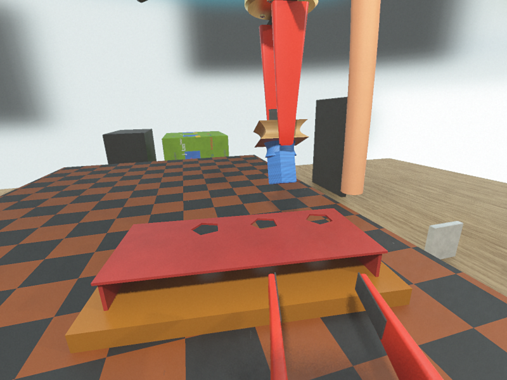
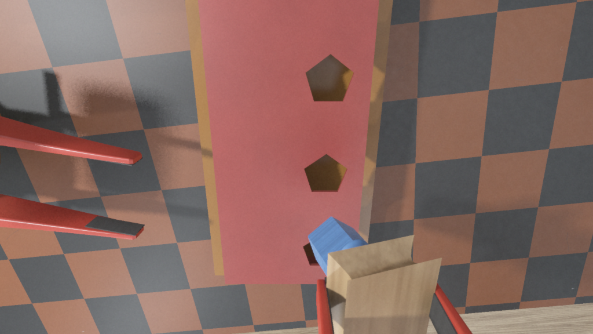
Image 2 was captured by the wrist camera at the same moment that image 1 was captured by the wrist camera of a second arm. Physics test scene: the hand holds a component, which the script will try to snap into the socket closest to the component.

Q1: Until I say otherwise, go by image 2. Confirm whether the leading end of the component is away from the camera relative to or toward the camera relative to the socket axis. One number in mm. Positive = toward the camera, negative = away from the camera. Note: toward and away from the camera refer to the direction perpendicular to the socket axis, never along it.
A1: -18.8
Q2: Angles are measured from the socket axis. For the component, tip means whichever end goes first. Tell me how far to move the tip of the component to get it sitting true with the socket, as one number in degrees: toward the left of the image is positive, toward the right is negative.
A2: -18°
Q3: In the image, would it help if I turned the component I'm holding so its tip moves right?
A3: Yes
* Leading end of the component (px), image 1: (282, 183)
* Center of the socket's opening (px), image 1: (264, 223)
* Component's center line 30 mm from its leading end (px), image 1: (280, 153)
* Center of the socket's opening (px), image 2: (325, 175)
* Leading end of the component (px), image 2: (329, 237)
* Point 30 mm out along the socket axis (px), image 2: (330, 196)
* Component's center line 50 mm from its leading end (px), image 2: (378, 301)
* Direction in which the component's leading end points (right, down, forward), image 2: [-0.32, -0.35, 0.88]
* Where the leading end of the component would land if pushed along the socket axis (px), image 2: (322, 201)
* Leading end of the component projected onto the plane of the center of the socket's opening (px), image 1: (282, 222)
